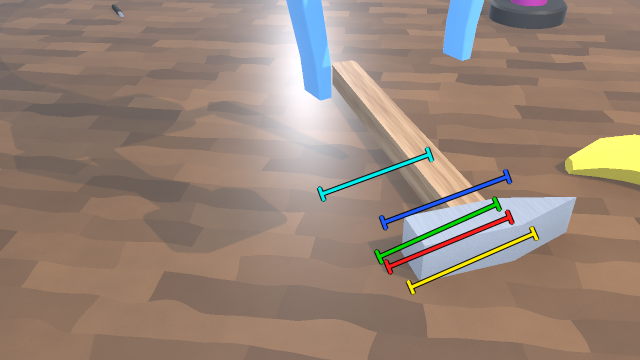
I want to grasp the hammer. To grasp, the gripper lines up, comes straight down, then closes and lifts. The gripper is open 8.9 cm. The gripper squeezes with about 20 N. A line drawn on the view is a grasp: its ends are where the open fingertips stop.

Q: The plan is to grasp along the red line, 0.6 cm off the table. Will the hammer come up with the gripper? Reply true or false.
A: true
